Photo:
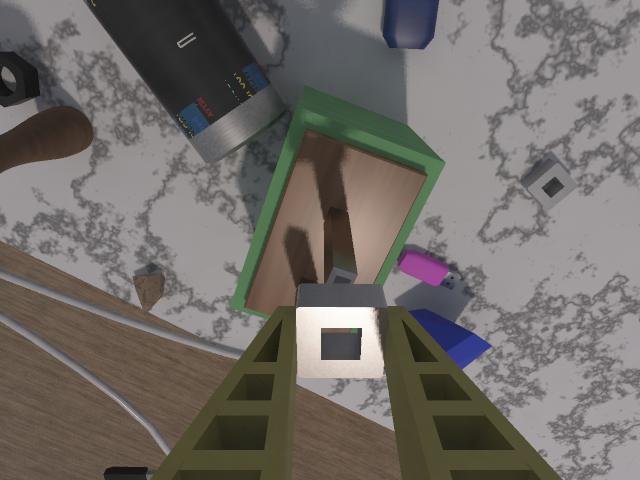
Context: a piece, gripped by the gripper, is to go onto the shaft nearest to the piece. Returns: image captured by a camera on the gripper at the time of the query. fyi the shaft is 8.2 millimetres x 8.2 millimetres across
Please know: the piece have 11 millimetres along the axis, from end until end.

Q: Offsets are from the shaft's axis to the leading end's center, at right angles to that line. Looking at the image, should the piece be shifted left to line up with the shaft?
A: No
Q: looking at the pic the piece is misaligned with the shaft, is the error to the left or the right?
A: to the left
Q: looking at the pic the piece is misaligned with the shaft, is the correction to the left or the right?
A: to the right
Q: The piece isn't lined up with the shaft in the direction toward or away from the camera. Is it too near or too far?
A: Too far
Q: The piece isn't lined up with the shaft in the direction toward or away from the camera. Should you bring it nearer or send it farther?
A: Nearer
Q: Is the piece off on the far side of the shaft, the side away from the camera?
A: Yes
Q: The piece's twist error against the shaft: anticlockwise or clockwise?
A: The twist error is anticlockwise.
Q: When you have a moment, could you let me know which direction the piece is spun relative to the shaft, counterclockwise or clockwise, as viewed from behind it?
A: Counterclockwise
